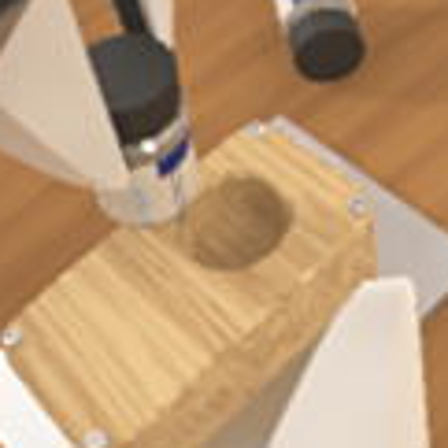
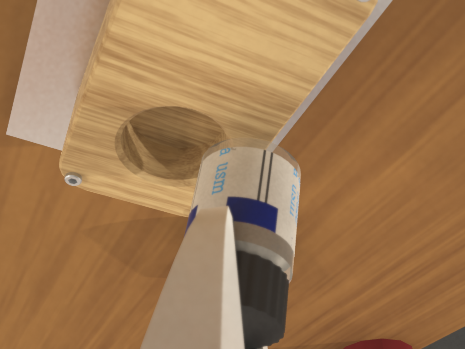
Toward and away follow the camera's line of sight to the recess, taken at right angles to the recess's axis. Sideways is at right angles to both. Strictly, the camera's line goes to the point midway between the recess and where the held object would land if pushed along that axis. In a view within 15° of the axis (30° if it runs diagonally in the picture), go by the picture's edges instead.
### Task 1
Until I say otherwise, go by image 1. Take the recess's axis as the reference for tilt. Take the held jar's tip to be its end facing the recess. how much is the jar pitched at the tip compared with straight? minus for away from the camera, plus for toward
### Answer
-3.9°
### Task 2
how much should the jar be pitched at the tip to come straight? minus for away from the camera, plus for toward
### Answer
+3.9°
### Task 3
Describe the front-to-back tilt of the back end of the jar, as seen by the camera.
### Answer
Leaning toward the camera
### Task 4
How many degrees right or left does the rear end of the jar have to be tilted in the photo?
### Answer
7.3° left.
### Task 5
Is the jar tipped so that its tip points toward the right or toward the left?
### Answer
Its tip points toward the left.
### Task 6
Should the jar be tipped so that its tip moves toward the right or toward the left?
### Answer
Its tip should move toward the right.
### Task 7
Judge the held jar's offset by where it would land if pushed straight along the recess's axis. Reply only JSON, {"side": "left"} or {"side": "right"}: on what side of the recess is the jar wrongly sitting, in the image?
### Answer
{"side": "left"}
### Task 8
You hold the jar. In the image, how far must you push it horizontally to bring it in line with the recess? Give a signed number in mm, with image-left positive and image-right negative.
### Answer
-17.6 mm
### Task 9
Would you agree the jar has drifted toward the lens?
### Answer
No
